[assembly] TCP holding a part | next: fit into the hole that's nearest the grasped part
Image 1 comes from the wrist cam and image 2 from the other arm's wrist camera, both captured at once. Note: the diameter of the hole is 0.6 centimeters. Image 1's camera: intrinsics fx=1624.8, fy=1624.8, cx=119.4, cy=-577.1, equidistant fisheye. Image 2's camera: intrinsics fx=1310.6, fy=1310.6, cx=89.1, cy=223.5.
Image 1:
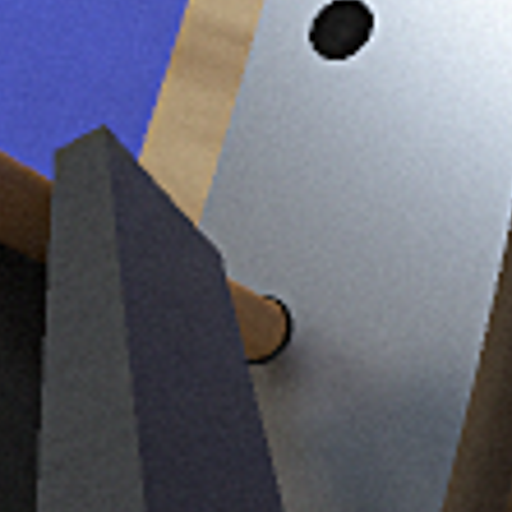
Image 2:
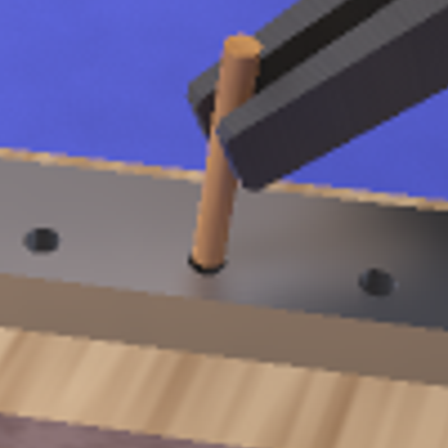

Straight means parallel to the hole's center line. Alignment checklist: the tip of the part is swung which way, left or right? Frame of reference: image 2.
left
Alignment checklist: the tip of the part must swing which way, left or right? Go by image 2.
right
